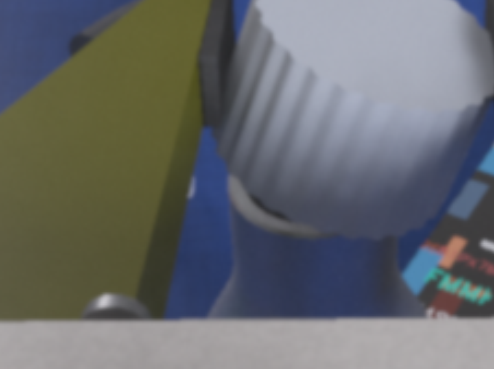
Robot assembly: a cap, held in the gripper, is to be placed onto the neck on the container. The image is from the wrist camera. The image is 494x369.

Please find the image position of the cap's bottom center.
(330, 151)
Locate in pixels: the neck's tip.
(313, 176)
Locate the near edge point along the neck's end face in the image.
(314, 233)
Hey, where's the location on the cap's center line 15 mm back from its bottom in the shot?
(369, 57)
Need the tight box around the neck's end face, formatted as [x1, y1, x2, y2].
[231, 125, 395, 233]
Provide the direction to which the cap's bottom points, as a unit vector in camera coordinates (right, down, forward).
[-0.33, 0.81, 0.49]
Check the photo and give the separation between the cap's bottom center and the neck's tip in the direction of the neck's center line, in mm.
11.1 mm
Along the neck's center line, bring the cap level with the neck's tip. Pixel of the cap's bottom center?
(331, 216)
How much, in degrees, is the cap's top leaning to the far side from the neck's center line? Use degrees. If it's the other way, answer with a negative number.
1
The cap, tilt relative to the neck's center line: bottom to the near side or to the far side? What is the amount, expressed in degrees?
Near side, 1 degree
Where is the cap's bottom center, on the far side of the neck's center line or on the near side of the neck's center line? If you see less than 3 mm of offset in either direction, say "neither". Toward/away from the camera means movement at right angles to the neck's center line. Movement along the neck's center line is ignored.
Near side
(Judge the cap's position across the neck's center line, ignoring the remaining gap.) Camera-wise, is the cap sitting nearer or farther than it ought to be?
nearer
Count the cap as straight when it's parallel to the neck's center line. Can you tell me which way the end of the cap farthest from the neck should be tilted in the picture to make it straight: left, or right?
Left
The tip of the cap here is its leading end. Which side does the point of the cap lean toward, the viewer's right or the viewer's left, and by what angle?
The viewer's left, 19°
